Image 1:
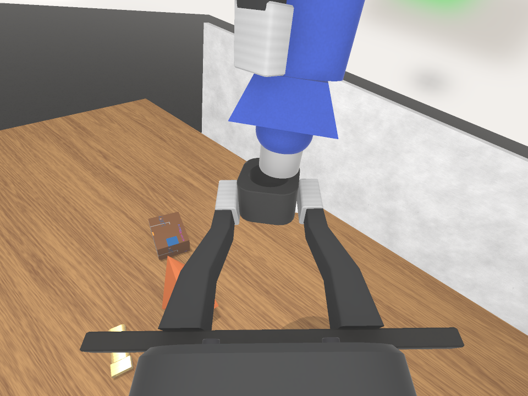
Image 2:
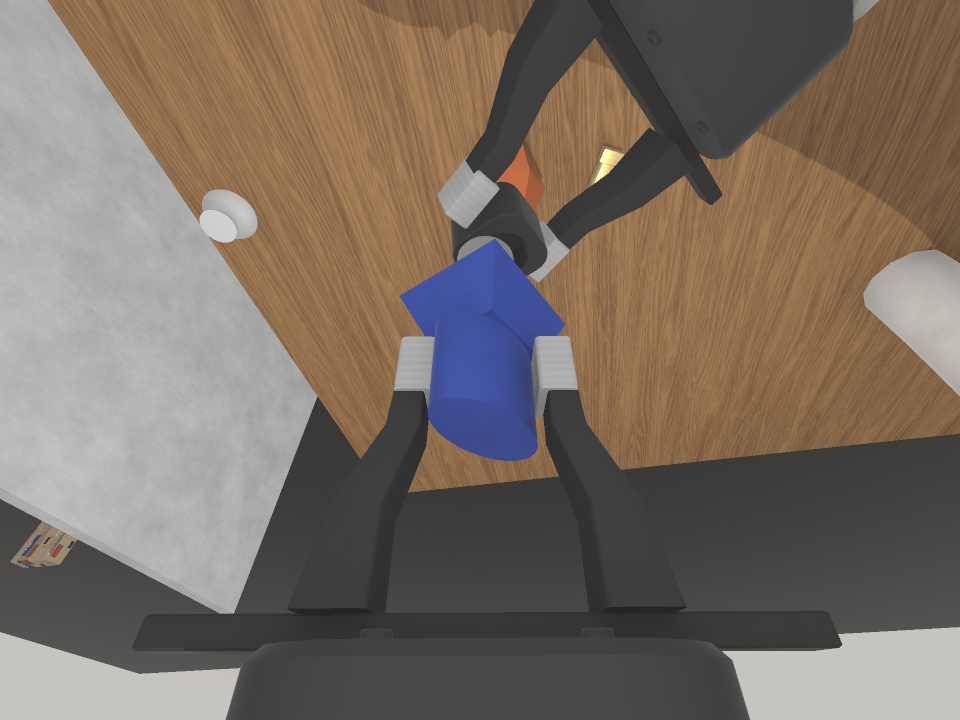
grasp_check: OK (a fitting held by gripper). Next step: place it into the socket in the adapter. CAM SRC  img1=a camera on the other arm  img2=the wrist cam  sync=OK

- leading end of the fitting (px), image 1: [278, 168]
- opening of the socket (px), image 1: [269, 174]
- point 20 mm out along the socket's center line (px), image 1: [270, 136]
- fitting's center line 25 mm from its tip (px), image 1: [286, 118]
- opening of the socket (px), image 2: [501, 256]
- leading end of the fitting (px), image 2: [485, 258]
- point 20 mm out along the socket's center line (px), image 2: [508, 294]
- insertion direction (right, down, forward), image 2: [-0.10, -0.80, 0.59]
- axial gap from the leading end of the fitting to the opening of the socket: 1 mm
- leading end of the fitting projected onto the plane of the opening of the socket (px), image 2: [485, 256]
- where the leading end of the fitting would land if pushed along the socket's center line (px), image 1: [278, 170]
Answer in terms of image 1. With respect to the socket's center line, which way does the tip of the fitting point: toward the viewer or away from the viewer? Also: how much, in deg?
3° toward
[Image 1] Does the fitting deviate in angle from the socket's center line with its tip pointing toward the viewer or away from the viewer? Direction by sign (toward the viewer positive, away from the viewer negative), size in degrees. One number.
3
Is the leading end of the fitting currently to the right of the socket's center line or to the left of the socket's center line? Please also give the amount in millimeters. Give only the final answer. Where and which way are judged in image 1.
4 mm right
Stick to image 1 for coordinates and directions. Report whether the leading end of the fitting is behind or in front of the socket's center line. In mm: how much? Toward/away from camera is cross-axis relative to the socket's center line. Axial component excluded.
4 mm behind
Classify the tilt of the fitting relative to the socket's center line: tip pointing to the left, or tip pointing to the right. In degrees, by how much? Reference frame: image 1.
5° left
